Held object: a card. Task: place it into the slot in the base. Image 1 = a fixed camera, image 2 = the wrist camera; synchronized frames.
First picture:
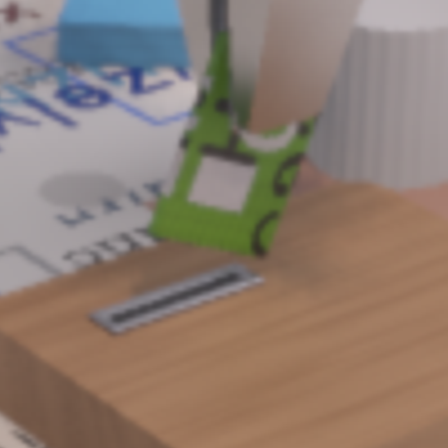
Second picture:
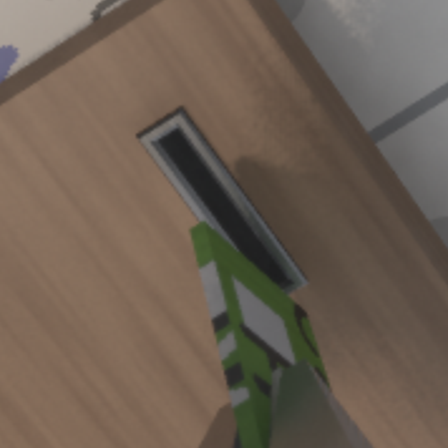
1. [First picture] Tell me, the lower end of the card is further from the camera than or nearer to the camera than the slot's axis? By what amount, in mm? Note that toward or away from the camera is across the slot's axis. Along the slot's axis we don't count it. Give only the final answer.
4 mm further
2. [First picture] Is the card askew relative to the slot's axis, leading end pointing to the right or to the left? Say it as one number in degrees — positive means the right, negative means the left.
-19
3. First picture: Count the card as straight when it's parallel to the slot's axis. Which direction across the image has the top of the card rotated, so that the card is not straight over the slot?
Right
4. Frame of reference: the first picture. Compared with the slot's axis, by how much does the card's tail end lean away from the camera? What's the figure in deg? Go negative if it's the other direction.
+17
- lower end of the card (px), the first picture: (207, 246)
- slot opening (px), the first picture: (177, 294)
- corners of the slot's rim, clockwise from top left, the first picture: (105, 313), (235, 268), (247, 276), (117, 321)
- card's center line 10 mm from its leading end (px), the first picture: (229, 185)
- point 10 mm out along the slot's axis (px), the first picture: (177, 236)
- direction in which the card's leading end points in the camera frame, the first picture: [-0.33, 0.91, 0.24]
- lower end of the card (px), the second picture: (250, 271)
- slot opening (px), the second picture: (223, 212)
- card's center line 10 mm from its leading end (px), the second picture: (268, 336)
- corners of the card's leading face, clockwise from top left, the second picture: (188, 228), (203, 218), (306, 310), (292, 319)
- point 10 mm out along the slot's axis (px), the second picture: (217, 250)
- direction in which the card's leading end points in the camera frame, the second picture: [-0.25, -0.57, 0.78]
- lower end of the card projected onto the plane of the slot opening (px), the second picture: (252, 247)
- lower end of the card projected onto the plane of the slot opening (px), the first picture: (206, 282)
